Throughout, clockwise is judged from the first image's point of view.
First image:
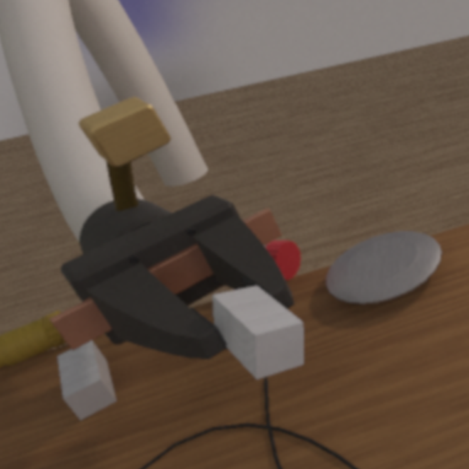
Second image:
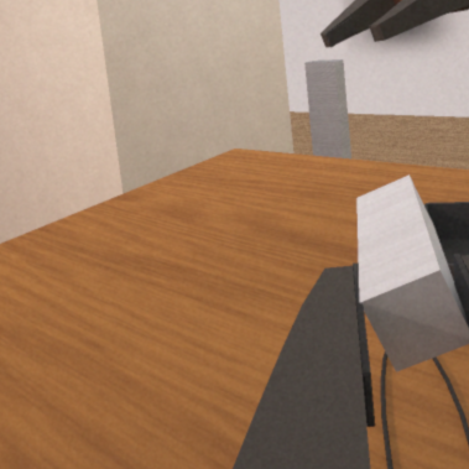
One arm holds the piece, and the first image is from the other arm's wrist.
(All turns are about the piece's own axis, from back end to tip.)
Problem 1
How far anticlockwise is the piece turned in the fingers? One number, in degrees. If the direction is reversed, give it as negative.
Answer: -21
